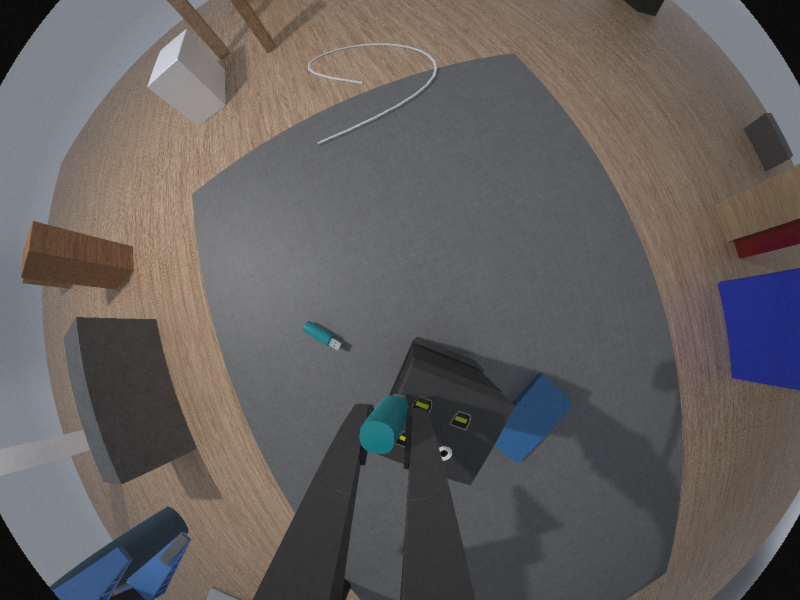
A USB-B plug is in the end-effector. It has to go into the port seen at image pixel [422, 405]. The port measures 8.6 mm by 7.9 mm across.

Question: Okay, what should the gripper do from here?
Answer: Swing the USB-B plug's rear end 6.9° right, pivoting on its leading end. Roll it 18.7° clockwise, as seen from its rear end. Shift the USB-B plug 11 mm right and 3 mm farther from the camera. Then guide it straight in.
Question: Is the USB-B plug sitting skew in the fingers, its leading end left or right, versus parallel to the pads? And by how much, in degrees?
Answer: right, 8.4°
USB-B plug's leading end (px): [399, 401]
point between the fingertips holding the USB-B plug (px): [390, 409]
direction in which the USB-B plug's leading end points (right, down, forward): [0.18, 0.05, 0.98]
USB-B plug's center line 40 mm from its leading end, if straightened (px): [392, 436]
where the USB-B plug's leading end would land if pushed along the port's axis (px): [399, 398]
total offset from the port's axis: 12 mm
